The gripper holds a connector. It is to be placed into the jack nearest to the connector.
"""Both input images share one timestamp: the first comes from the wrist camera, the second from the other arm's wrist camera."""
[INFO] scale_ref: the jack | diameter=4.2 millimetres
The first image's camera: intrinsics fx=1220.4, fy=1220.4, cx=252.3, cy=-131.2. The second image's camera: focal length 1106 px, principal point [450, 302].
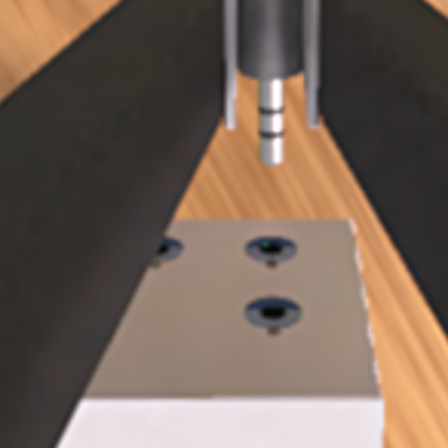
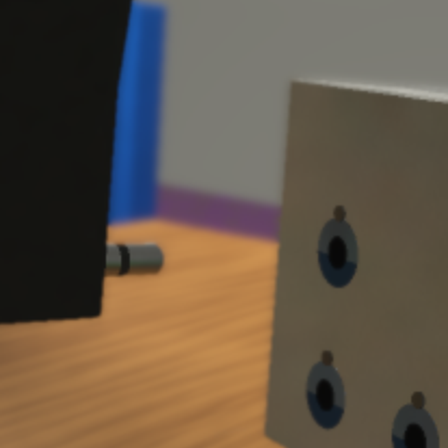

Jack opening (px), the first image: [273, 312]
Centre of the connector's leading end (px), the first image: [271, 161]
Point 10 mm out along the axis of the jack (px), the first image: [273, 250]
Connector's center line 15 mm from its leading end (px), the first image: [270, 61]
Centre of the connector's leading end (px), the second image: [159, 258]
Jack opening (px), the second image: [337, 252]
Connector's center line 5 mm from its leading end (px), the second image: [115, 260]
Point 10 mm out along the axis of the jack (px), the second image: [267, 255]
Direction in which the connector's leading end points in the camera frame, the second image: [0.75, -0.05, 0.66]
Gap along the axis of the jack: 23.7 mm
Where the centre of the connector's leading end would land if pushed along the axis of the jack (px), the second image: [338, 253]
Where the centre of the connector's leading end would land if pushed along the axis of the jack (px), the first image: [271, 312]
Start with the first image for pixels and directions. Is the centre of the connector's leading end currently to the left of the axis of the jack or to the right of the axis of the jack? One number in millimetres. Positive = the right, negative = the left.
-0.3
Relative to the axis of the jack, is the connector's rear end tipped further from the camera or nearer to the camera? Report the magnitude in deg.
0°
